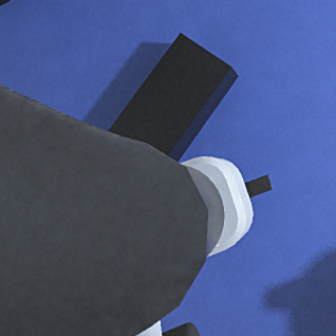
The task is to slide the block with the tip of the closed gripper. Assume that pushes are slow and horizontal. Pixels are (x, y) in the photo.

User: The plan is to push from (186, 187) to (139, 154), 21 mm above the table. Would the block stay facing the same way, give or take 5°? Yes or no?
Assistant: No
